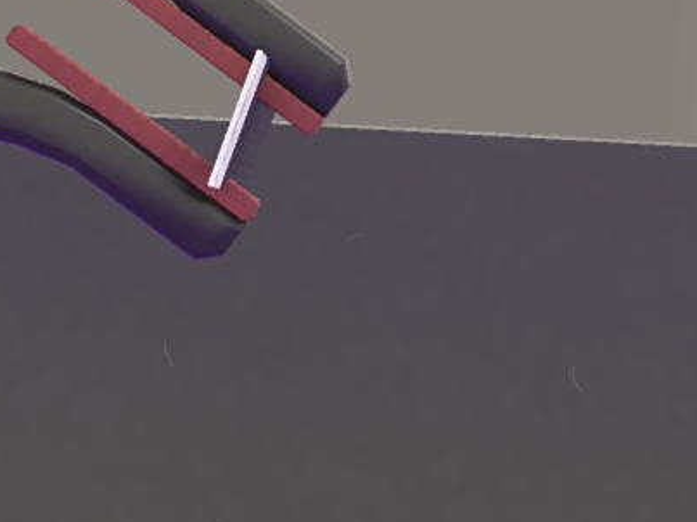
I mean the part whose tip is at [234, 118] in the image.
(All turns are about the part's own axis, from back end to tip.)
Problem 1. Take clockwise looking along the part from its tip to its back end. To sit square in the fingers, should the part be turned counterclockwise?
No

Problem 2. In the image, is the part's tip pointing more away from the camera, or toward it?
Toward

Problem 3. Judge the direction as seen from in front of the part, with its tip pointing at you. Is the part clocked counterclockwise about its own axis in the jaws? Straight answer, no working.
Yes

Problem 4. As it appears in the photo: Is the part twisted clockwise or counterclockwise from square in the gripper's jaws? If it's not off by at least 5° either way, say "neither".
Counterclockwise
